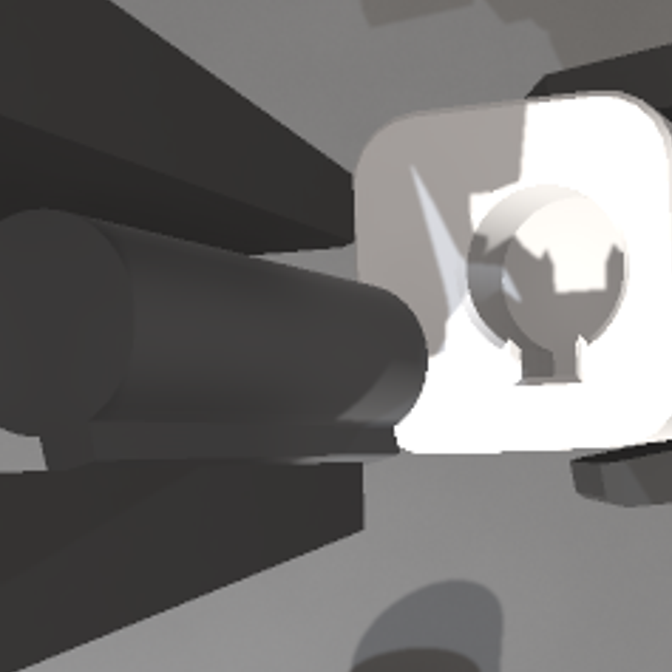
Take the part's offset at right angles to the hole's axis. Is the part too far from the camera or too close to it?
Too far from the camera, by 9.7 mm.
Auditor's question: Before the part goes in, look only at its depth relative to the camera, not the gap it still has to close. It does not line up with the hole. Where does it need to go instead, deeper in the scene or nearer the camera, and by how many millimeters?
Nearer the camera, 9.7 mm
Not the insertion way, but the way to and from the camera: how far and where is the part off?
9.7 mm too far from the camera
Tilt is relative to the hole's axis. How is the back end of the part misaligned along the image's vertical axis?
Tilted up
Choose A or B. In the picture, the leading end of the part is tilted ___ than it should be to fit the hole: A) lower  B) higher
A
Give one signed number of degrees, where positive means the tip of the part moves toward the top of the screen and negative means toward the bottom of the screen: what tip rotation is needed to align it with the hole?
2
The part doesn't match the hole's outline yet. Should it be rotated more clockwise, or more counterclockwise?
It should be rotated more clockwise.
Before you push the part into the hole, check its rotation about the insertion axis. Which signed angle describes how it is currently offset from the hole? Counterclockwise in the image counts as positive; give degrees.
+14°
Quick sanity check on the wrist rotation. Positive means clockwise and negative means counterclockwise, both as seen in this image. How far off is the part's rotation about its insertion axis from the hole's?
-14°
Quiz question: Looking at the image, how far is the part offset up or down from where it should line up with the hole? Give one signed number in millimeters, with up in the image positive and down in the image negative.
-8.2 mm
